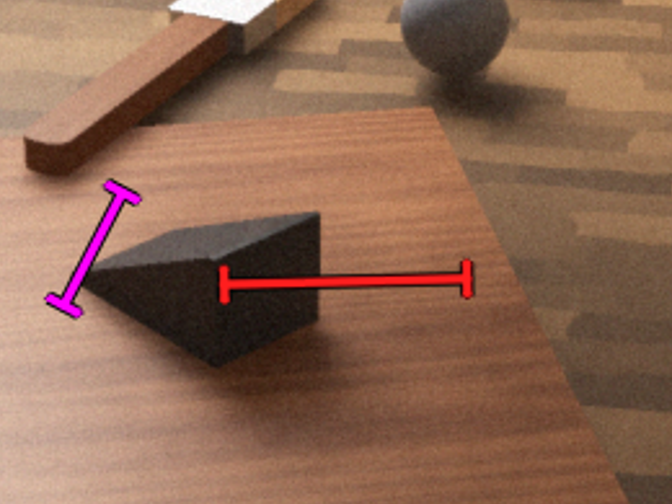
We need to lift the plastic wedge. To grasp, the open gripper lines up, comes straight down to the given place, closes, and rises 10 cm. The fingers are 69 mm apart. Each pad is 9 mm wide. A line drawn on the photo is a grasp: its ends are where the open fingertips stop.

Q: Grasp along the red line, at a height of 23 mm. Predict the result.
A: A finger hits the plastic wedge on the way in.
